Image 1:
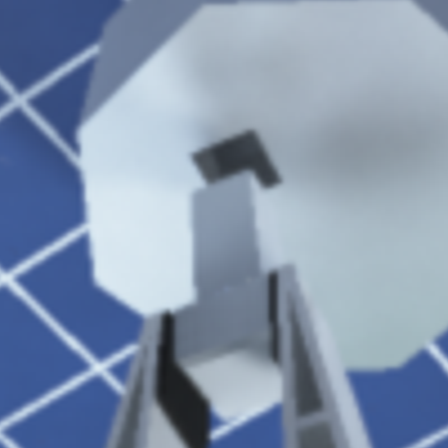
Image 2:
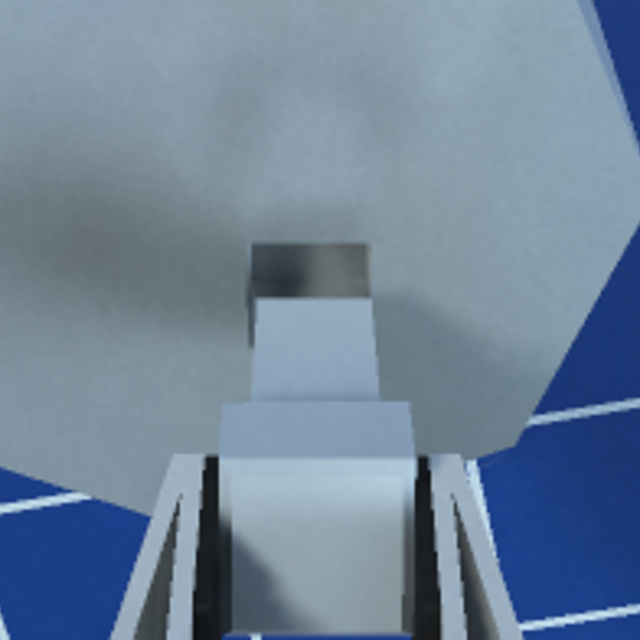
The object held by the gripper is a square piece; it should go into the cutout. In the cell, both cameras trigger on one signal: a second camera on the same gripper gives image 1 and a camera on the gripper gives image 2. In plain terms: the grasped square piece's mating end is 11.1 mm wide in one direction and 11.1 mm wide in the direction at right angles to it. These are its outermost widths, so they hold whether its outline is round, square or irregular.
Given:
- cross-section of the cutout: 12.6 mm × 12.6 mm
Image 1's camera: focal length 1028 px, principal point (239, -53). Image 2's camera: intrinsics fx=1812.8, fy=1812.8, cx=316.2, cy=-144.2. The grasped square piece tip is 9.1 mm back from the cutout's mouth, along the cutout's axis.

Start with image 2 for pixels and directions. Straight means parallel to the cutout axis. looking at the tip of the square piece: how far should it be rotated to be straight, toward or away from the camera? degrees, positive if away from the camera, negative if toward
-10.0°
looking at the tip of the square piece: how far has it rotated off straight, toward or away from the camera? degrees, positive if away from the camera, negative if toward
+10.0°
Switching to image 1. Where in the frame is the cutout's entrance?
(236, 168)
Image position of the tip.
(233, 201)
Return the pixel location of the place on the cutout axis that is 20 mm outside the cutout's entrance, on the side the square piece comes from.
(236, 242)
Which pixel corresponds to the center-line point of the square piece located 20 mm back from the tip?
(242, 298)
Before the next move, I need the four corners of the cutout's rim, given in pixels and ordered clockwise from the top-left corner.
(188, 154), (253, 128), (283, 183), (219, 207)
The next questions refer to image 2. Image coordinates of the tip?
(314, 351)
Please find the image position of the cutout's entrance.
(308, 296)
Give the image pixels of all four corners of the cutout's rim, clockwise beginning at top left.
(246, 243), (371, 243), (370, 347), (248, 347)
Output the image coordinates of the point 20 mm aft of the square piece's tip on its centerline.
(315, 460)
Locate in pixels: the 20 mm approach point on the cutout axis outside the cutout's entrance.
(308, 425)
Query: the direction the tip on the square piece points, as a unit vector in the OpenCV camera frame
[-0.01, -0.20, 0.98]
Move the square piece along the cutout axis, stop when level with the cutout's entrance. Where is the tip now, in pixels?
(314, 295)
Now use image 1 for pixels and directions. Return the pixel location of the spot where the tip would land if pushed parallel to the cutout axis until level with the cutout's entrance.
(233, 170)
